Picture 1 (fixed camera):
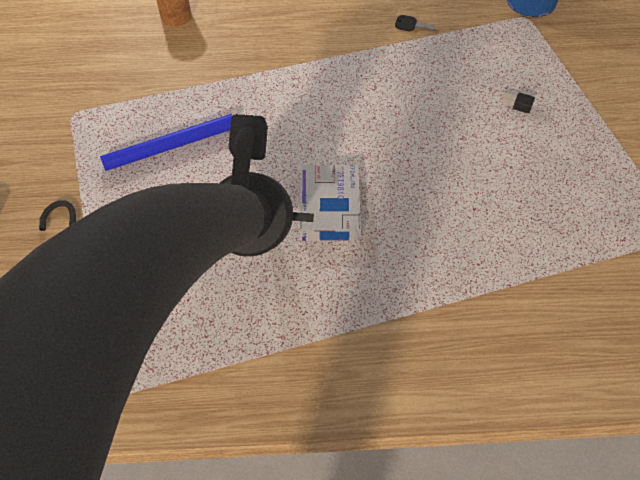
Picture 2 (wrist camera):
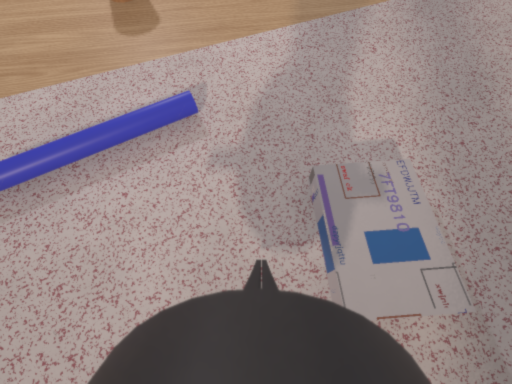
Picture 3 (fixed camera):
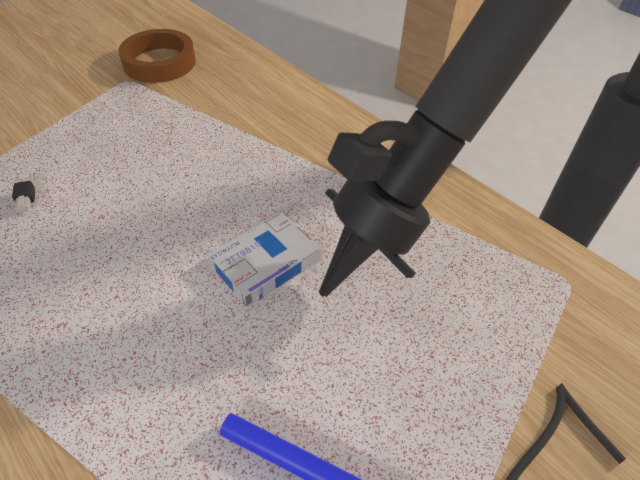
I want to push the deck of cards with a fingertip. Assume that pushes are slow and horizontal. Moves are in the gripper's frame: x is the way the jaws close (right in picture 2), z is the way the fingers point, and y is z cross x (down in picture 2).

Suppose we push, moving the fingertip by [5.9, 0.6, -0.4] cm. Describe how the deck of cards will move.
It slides, and turns counterclockwise by about 20° (seen from above).
